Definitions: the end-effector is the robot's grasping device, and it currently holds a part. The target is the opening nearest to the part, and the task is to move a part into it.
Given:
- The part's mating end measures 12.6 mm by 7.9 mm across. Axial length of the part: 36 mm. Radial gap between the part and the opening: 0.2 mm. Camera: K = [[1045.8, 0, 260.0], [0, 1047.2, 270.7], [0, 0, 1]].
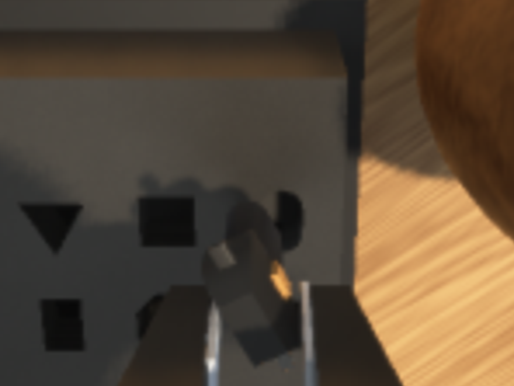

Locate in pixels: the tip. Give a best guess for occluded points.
(254, 230)

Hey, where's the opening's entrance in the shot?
(281, 222)

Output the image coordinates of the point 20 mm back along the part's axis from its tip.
(253, 281)

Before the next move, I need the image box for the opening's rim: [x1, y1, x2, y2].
[259, 190, 303, 252]

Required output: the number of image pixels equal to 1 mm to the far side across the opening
4.9

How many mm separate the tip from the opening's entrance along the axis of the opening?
8.8 mm

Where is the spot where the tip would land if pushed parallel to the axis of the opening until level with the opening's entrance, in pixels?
(254, 211)

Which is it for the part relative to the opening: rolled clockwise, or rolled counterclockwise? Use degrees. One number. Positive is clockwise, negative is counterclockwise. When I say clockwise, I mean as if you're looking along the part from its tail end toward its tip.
-27.7

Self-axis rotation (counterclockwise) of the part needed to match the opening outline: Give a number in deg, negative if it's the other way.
-27.7

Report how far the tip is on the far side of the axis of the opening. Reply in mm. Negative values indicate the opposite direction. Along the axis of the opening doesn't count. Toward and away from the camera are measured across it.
-2.2

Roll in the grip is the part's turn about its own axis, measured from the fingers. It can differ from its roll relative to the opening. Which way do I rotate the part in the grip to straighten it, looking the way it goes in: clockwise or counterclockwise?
clockwise

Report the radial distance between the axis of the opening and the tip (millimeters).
5.5
